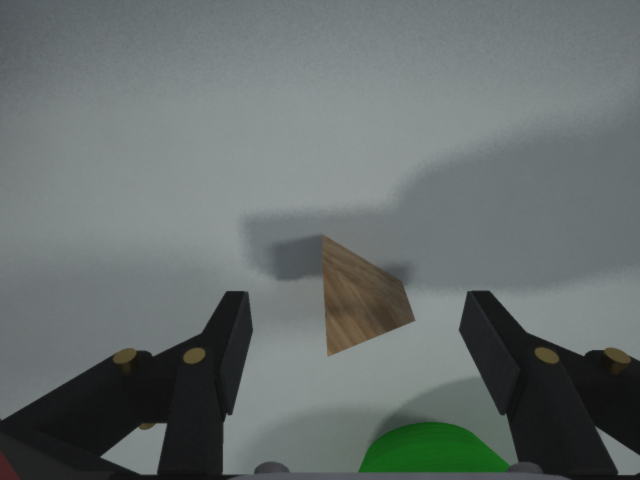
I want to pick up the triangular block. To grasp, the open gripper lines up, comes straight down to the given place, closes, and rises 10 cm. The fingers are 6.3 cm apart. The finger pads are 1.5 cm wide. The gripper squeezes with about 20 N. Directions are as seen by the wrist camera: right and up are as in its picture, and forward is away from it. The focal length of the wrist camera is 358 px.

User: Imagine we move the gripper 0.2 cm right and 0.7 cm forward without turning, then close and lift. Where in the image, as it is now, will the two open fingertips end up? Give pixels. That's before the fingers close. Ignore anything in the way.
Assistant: (263, 305) and (461, 305)

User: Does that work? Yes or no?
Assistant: Yes

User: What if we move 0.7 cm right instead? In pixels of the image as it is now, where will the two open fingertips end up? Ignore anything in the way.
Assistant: (274, 311) and (486, 310)

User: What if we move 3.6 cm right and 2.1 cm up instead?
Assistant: (370, 239) and (583, 239)

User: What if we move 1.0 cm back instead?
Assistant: (244, 318) and (476, 317)
